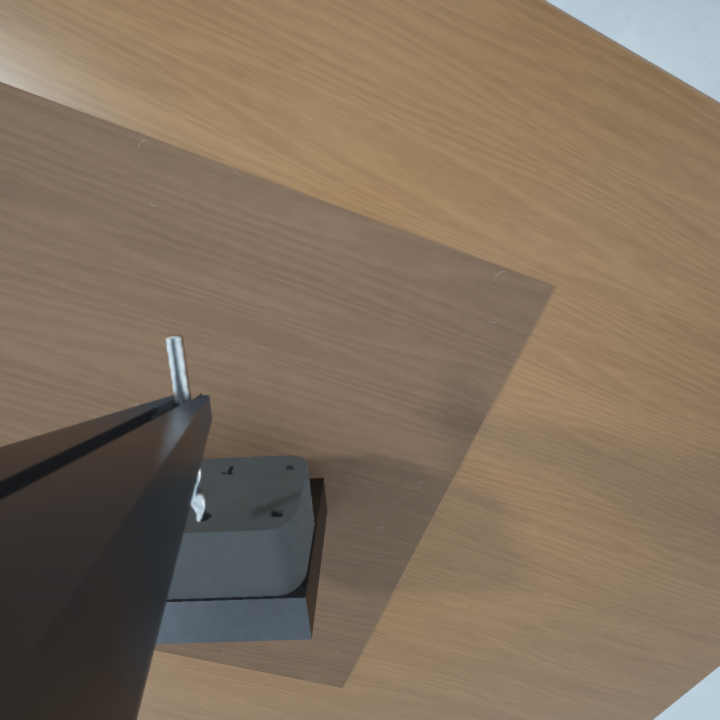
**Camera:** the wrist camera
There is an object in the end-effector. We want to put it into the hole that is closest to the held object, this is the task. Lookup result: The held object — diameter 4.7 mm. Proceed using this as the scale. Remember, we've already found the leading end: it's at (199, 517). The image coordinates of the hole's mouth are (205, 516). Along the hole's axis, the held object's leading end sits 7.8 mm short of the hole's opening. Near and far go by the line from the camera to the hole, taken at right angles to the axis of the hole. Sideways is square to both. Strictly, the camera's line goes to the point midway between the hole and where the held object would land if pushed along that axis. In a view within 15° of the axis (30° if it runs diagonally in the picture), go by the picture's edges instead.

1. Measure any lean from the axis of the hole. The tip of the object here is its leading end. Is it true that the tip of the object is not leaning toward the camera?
No

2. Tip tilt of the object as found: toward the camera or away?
As found, the tip is tilted 4° toward the camera.

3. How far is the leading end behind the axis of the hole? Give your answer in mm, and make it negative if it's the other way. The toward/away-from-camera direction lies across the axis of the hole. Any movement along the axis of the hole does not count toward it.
-8.9

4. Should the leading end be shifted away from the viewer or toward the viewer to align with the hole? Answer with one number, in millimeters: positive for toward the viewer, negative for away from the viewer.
-8.9

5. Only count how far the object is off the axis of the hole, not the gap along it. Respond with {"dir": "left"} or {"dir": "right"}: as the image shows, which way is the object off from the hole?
{"dir": "left"}
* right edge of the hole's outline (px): (212, 513)
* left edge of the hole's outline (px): (198, 519)
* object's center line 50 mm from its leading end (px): (179, 376)
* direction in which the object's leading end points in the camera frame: [0.00, 0.97, 0.26]
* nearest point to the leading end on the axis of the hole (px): (200, 499)
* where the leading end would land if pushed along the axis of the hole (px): (204, 534)
